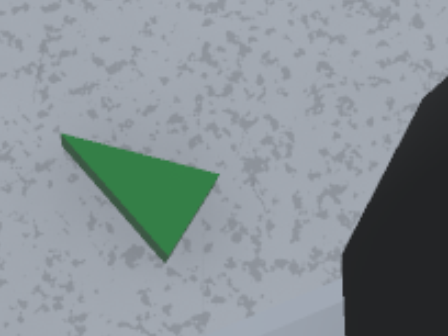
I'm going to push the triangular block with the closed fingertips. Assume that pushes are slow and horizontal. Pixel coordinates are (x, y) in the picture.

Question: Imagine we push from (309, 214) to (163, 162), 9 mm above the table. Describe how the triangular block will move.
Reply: It slides, and turns counterclockwise by about 55° (seen from above).
